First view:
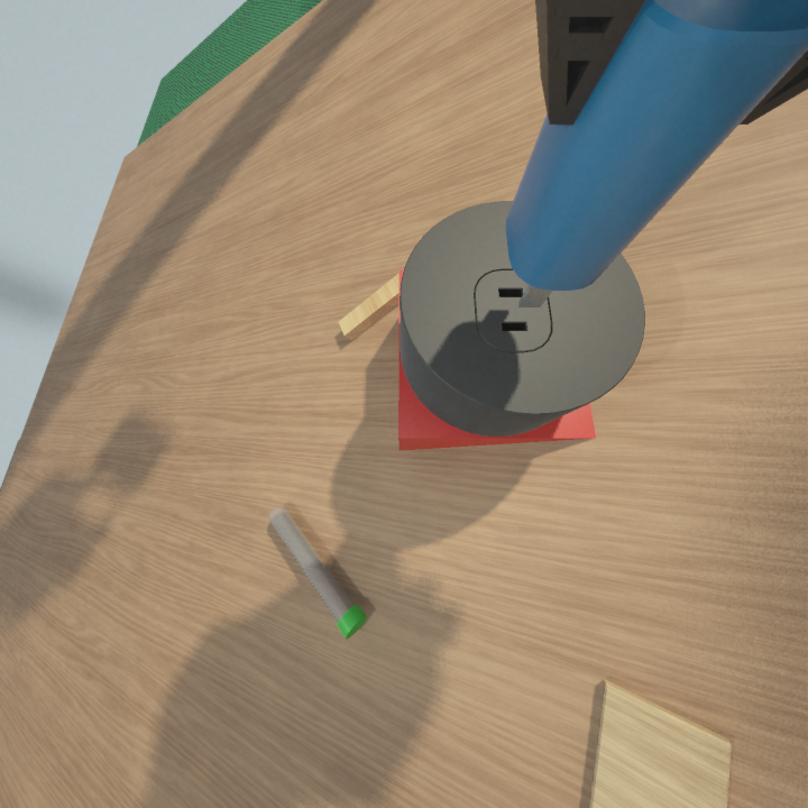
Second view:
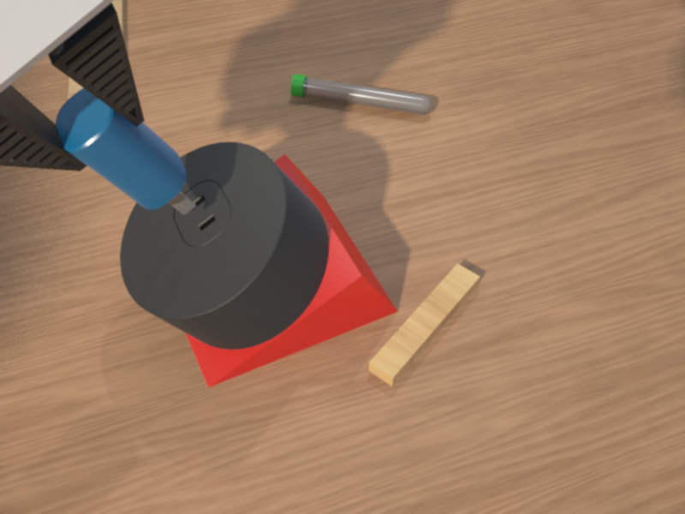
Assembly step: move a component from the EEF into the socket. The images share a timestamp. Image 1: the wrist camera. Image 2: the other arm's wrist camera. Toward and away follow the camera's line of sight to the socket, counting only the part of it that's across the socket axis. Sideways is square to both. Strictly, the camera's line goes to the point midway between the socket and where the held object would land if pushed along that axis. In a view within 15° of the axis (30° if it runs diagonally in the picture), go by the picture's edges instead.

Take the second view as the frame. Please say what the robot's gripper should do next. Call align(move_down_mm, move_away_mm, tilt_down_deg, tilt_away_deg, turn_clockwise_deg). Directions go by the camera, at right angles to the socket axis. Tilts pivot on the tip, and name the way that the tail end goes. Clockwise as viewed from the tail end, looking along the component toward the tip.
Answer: align(-0.1, 0.0, 0, 0, 0)
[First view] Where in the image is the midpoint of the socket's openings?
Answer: [512, 309]
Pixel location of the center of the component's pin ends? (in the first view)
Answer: [526, 287]
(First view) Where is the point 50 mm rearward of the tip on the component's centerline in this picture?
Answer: [651, 81]
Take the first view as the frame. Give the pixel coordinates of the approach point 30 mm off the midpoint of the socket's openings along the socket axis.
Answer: [553, 242]
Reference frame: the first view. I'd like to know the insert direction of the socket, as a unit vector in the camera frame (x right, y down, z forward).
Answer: [0.00, 0.28, 0.96]
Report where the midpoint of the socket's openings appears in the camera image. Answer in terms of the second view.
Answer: [201, 212]
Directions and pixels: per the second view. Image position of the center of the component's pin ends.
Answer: [185, 199]
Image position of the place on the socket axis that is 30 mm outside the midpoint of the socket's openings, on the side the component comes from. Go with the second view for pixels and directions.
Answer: [158, 178]
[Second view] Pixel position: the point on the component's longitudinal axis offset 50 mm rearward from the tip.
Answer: [104, 133]
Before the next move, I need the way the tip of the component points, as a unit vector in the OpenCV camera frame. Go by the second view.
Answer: [0.41, 0.41, 0.81]
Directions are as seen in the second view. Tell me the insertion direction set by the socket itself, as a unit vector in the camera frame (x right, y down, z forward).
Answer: [0.41, 0.41, 0.81]
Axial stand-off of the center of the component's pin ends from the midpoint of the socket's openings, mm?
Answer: 12.0 mm
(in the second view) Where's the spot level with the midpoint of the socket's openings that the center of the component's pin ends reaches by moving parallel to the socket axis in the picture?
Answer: [201, 212]
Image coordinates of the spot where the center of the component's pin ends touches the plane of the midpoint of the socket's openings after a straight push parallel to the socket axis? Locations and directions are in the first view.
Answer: [512, 309]
